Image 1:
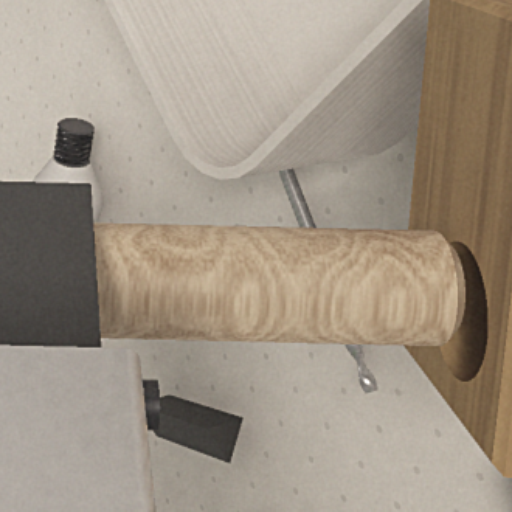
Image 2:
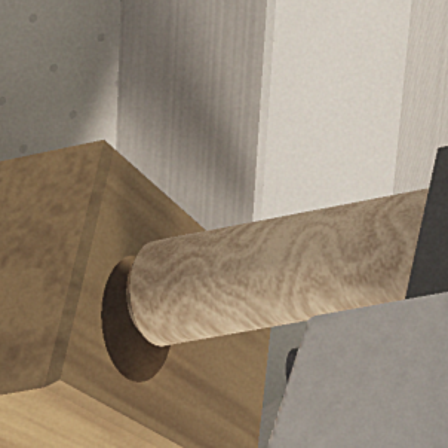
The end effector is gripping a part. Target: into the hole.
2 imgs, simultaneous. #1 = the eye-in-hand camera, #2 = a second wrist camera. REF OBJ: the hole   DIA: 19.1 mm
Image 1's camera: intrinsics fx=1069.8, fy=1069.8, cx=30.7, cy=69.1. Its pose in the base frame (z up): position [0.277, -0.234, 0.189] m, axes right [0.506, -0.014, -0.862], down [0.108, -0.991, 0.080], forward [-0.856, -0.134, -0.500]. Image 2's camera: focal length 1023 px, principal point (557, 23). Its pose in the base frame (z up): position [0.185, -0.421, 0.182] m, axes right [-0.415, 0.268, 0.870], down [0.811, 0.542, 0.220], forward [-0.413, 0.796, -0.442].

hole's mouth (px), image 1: (459, 310)
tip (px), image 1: (447, 288)
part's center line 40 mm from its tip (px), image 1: (166, 281)
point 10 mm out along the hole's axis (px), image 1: (387, 308)
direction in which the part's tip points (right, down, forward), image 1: [1.00, 0.02, 0.00]
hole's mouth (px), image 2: (139, 317)
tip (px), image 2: (150, 294)
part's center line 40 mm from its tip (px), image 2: (389, 250)
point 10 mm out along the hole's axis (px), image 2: (198, 306)
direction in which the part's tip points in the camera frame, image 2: [-0.97, 0.21, 0.14]
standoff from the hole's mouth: 0 mm
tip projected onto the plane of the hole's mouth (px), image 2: (149, 294)
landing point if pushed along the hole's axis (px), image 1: (448, 288)

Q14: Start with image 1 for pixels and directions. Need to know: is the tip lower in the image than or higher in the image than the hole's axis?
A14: higher

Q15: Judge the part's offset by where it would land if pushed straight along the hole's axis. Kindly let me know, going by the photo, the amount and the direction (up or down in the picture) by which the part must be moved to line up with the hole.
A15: Down, 3 mm

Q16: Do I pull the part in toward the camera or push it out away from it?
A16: Pull it in toward the camera, 3 mm.

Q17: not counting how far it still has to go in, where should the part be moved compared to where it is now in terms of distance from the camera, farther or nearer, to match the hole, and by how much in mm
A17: nearer, 3 mm
